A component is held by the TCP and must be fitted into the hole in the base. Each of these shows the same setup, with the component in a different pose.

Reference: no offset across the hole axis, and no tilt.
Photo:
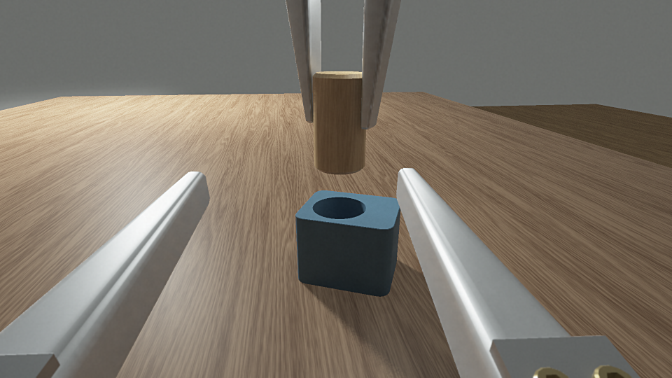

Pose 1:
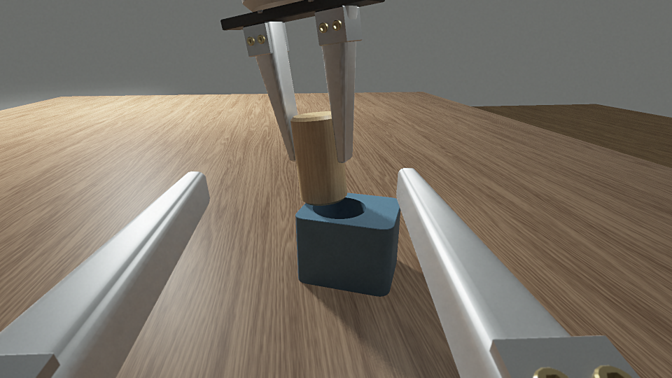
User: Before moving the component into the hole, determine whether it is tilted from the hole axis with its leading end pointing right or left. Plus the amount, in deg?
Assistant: right, 6°
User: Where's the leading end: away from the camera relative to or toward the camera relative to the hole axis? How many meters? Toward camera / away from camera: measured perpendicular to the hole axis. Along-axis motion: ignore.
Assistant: away, 0.0110 m
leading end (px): (324, 198)
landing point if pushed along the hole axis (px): (324, 200)

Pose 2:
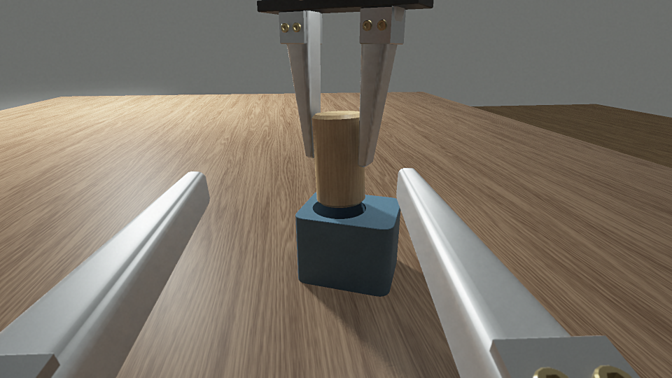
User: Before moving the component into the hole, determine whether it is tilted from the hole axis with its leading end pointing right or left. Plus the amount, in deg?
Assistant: right, 3°
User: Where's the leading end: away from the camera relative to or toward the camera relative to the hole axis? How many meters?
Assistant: away, 0.0024 m
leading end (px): (341, 200)
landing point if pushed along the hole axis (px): (341, 205)

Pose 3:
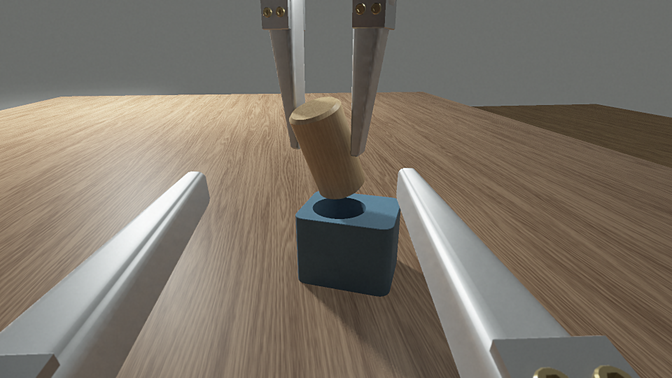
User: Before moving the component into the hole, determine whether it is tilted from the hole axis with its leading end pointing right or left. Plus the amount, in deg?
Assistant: right, 18°
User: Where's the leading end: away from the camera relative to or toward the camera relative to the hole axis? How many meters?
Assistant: away, 0.0059 m
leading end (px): (342, 186)
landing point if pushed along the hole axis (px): (342, 203)

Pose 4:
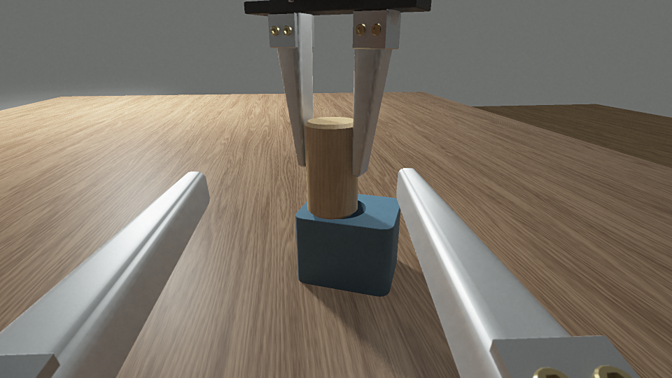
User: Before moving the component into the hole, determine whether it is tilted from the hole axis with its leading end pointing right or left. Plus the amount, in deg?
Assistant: right, 1°
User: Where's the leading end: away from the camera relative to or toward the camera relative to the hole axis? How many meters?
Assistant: toward, 0.0075 m
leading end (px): (332, 210)
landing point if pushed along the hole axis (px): (332, 212)
